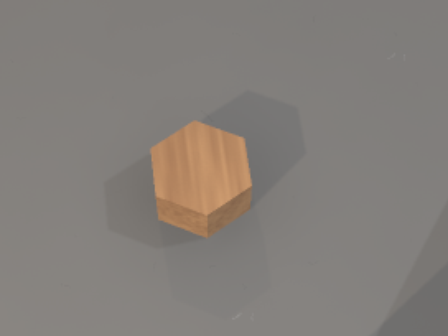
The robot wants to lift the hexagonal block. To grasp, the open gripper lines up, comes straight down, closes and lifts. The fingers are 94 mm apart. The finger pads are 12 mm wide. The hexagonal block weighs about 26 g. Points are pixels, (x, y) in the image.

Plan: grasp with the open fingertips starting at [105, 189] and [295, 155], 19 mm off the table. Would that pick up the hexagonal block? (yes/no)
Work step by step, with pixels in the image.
Way in: clear.
The fingers overlap it by 6 mm from their tips.
Width at the pads: 46 mm
Once gripped, the pads press on it about 5° from head-on.
Weight: about 26 g
Center of mass: [200, 179], 1 mm horizontally from the middle of where it's gripped
The pads can hold that.
Answer: yes
